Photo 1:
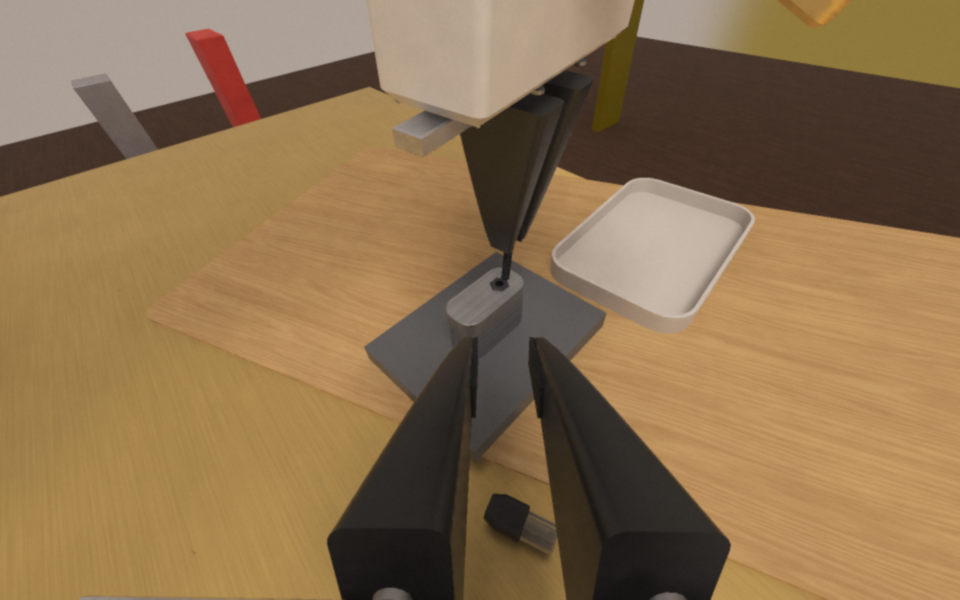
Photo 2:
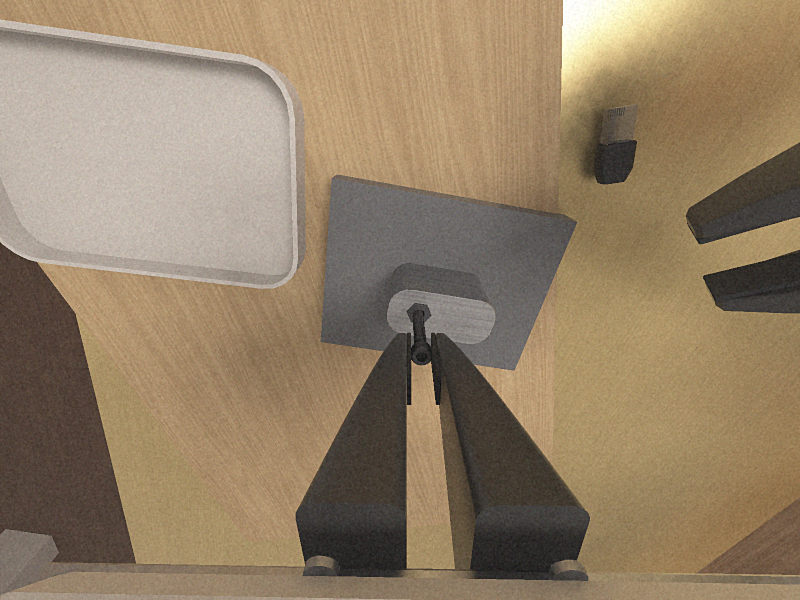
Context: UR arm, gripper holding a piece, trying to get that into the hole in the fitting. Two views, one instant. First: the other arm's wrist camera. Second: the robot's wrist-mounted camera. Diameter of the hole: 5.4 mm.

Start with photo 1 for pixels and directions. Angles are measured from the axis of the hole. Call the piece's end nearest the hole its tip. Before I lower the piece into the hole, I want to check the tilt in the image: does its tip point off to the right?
No

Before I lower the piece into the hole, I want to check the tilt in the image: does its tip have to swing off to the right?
Yes
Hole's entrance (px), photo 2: (419,314)
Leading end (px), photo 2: (417,313)
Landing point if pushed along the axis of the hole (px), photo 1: (505,284)
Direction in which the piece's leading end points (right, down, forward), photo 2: [0.01, -0.38, 0.92]
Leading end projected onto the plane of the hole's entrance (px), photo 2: (417,308)
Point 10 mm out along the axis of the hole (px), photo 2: (419,325)

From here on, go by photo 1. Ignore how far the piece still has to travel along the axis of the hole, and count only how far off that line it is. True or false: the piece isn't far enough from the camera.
True

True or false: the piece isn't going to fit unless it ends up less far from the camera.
False
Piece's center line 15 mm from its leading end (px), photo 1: (507,259)
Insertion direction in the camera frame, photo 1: [0.05, 0.69, 0.72]
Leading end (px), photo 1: (505,278)

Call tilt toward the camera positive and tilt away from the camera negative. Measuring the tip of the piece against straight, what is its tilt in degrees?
-4°

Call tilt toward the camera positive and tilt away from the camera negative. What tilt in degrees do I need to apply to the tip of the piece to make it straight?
+4°
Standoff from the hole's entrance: 5 mm
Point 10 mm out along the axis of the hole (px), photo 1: (499,271)
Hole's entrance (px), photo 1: (499,283)

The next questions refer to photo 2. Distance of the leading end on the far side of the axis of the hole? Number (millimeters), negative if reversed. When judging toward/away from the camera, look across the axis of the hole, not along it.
-4

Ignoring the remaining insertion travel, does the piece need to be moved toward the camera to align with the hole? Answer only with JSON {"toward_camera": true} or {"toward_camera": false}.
{"toward_camera": false}
